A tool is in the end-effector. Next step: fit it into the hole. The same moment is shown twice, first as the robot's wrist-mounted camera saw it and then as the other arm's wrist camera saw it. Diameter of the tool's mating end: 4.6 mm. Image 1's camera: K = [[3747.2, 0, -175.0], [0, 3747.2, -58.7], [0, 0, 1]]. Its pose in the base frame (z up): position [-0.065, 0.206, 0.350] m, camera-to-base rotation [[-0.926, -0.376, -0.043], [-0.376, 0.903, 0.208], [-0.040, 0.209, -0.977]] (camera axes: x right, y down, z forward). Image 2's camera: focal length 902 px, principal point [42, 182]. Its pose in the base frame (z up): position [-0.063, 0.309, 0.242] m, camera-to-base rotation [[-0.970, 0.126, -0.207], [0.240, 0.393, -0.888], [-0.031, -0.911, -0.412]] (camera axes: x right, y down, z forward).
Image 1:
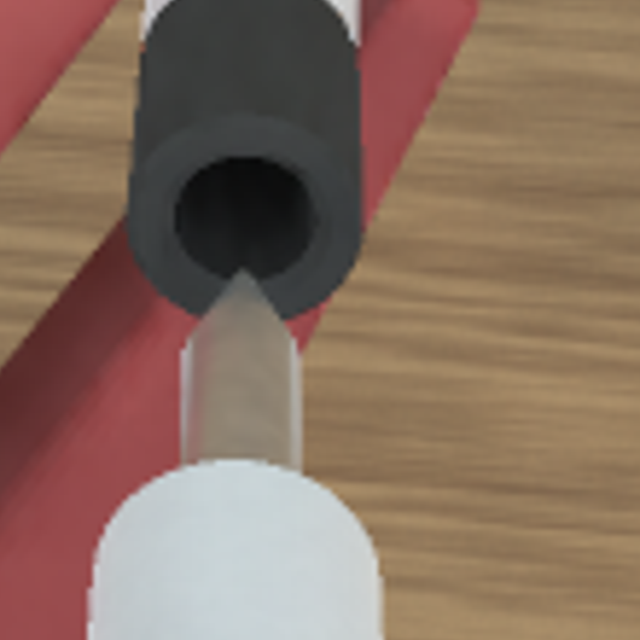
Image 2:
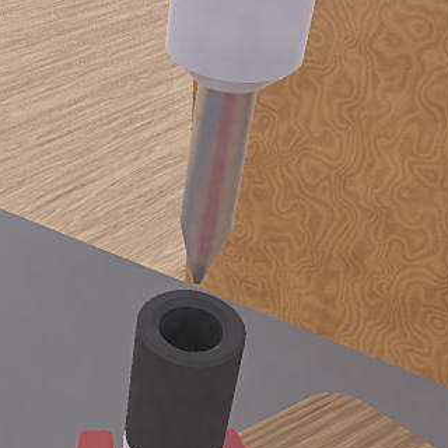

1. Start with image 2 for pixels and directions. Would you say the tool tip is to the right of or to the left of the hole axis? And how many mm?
0.1 mm left
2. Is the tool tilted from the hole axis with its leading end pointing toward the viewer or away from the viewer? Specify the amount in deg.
0 deg
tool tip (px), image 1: [243, 278]
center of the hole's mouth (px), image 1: [244, 226]
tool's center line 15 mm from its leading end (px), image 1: [238, 464]
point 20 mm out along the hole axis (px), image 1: [238, 467]
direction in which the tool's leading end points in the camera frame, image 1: [0.11, -0.39, 0.92]
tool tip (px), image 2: [196, 281]
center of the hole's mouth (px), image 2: [191, 323]
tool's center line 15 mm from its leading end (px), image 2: [218, 142]
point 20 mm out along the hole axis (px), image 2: [219, 144]
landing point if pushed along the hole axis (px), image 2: [190, 322]
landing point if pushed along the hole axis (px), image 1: [244, 222]
